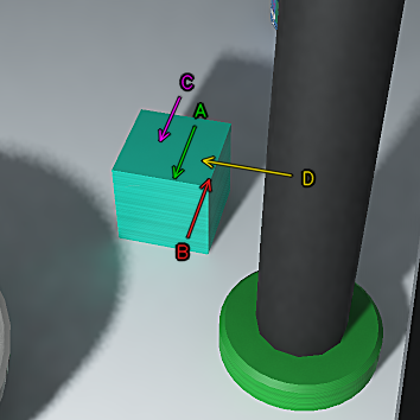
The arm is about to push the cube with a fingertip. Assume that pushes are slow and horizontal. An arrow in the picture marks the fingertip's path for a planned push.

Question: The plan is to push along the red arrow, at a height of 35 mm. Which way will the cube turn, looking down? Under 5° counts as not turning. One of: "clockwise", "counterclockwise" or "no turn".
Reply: counterclockwise
